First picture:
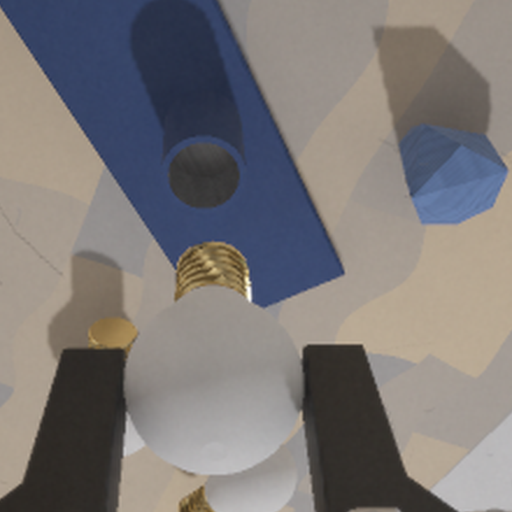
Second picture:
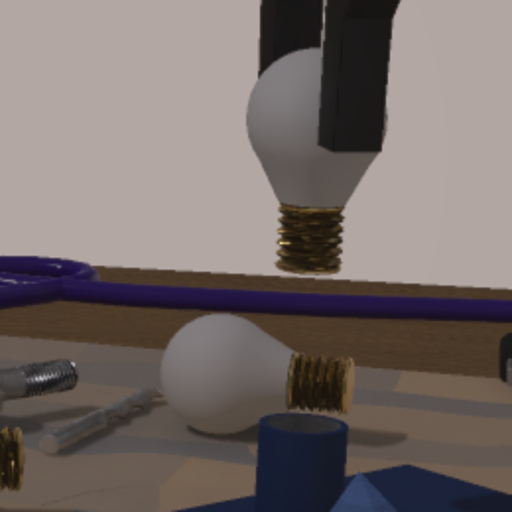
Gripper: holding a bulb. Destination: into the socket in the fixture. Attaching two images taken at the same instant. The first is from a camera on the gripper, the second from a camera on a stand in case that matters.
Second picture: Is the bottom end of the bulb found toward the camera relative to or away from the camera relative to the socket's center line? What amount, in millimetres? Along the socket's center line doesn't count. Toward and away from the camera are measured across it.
toward, 1.7 mm
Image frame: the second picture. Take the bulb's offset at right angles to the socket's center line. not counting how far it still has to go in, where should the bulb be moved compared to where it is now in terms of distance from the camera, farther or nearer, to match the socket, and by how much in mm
farther, 1.7 mm
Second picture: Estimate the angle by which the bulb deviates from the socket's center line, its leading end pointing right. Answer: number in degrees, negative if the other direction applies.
0.1
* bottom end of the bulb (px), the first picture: (212,271)
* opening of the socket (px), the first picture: (203,176)
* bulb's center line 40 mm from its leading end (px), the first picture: (214,425)
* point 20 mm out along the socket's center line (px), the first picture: (204,227)
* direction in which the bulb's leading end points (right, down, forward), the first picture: [-0.03, -0.72, 0.70]
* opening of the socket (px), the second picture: (303,423)
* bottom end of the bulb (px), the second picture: (308,269)
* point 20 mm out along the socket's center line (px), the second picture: (309,329)
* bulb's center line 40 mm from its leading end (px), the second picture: (319,75)
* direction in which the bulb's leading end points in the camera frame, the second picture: [-0.04, 0.99, 0.15]
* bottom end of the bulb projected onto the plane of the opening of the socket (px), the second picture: (299,425)
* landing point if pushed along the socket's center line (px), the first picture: (209,182)
